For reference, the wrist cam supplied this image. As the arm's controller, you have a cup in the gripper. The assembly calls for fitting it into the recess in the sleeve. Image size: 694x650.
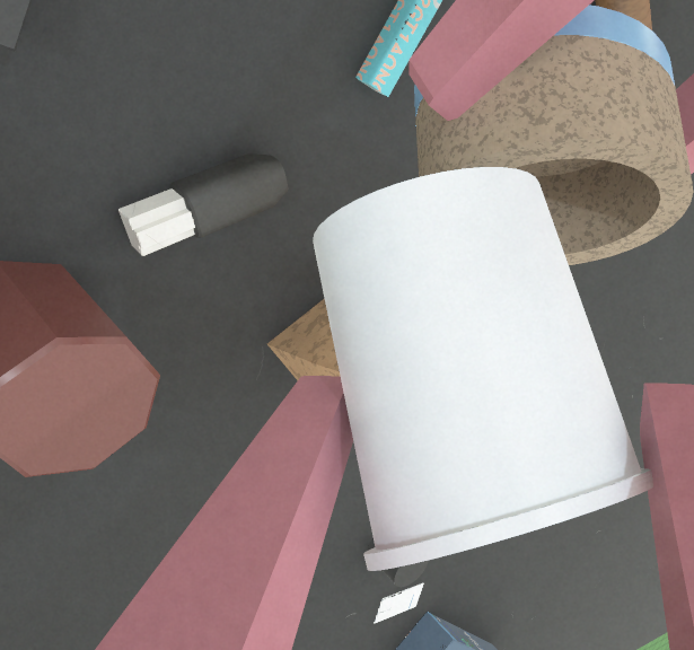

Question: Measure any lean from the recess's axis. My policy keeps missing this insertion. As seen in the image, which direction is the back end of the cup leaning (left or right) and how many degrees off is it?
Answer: Right, 11 degrees
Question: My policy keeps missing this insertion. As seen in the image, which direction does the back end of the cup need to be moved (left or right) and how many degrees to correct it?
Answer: Left, 11 degrees
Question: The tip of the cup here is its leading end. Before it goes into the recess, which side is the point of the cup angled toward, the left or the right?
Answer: It's angled toward the left.
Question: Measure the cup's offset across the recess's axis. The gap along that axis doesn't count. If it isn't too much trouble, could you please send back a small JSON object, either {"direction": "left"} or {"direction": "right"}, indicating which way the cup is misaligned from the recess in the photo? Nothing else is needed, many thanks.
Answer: {"direction": "left"}
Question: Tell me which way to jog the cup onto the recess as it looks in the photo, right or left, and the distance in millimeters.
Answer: Right, 19.1 millimeters
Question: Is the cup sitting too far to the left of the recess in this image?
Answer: Yes
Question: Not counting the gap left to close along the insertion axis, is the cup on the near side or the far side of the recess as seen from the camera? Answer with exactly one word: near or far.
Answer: near
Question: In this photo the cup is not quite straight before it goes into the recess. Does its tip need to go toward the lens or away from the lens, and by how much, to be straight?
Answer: Away from the lens, 10°
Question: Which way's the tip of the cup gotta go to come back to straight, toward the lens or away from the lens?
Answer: Away
